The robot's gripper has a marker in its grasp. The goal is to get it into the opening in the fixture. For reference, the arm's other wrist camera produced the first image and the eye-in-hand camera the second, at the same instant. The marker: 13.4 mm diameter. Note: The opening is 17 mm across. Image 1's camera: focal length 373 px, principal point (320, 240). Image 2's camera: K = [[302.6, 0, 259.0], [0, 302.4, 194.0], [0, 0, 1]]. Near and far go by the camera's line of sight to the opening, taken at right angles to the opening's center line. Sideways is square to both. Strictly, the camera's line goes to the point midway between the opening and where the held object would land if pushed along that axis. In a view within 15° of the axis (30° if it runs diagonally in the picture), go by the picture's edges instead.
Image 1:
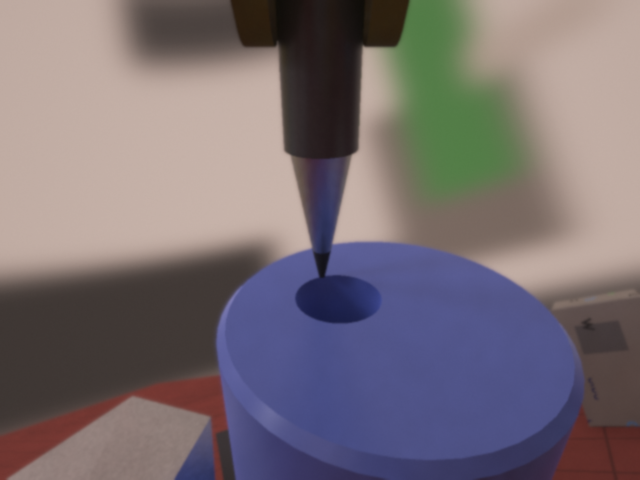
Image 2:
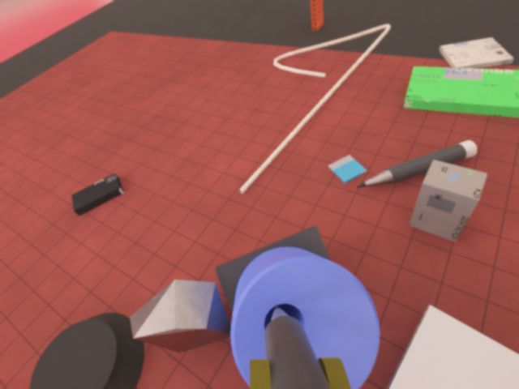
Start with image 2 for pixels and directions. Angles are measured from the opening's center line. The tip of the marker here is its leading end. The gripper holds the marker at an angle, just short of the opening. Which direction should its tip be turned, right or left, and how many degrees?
Left, 2 degrees

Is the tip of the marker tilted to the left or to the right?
The tip is tilted to the right.

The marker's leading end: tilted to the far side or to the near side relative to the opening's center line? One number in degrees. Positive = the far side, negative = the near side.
-3

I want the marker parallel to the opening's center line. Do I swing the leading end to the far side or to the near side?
Far side

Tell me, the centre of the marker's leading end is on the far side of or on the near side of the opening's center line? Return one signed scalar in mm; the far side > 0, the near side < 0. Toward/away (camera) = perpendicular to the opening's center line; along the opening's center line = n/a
-7.7

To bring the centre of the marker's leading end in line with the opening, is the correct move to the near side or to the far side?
Far side
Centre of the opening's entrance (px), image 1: (338, 296)
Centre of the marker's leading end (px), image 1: (321, 276)
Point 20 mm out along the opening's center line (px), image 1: (340, 200)
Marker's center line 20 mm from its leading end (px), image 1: (321, 187)
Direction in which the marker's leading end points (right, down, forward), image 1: [0.01, 0.88, 0.48]
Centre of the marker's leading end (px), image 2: (276, 307)
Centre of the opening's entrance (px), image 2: (284, 324)
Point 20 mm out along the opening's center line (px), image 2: (291, 343)
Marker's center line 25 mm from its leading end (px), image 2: (283, 333)
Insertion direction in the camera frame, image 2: [-0.04, 0.10, 0.99]
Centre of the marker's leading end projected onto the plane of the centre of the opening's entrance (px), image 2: (276, 307)
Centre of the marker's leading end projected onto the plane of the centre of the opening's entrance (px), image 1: (321, 278)

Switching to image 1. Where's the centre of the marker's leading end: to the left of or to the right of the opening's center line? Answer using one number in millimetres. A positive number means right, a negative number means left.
-3.4
